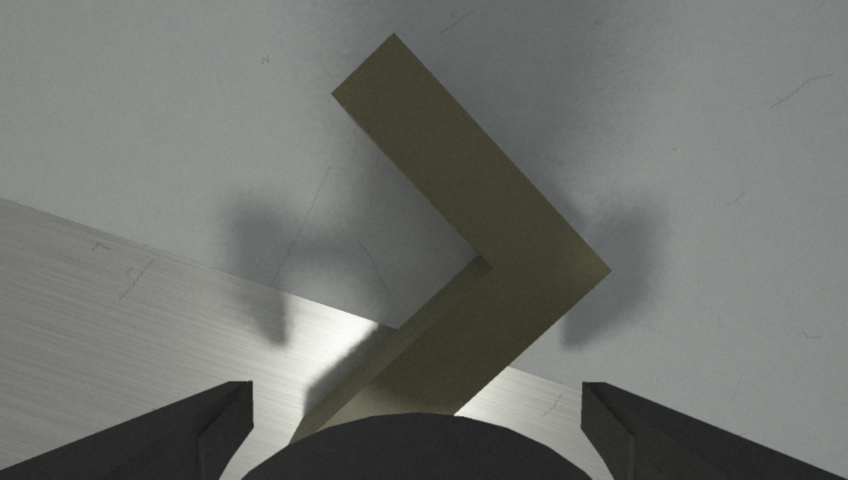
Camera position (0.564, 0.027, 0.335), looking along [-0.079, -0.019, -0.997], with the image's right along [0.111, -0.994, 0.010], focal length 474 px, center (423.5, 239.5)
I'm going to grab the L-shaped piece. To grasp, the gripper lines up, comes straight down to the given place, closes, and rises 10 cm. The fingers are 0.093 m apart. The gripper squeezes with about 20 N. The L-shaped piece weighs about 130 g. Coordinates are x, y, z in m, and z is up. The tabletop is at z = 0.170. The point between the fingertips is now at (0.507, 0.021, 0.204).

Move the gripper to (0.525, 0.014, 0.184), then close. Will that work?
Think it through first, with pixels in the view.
Open fingertips: (303, 323) and (589, 324)
Their height above the table: 0.014 m
Way in: clear.
The fingers overlap it by 0.020 m from their tips.
Width at the pads: 0.050 m
Once gripped, the pads press on it head-on.
Weight: about 130 g
Center of mass: (439, 282), 0.016 m horizontally from the middle of where it's gripped
The pads can hold that.
Answer: Yes
